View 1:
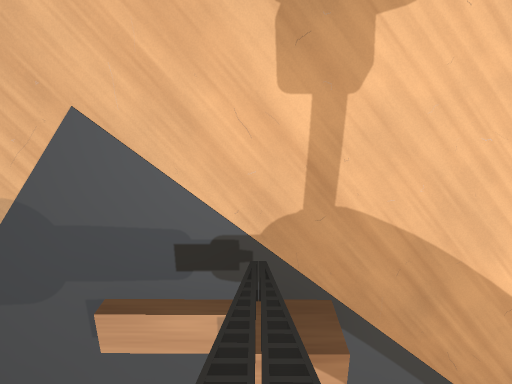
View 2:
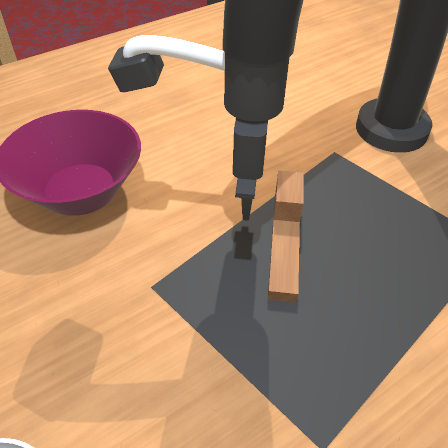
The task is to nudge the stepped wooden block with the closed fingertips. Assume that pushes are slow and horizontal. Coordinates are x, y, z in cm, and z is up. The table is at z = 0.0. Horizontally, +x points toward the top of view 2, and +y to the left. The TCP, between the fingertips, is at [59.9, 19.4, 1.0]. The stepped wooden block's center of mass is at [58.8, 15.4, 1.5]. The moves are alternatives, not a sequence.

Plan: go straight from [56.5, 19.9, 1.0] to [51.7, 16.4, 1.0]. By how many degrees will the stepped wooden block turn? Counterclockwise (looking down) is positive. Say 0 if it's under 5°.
9

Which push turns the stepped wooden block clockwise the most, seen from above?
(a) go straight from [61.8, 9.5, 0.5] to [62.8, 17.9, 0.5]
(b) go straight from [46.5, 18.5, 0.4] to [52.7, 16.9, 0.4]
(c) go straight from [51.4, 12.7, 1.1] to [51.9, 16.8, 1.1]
(c)

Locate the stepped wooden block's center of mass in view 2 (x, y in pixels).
[286, 222]
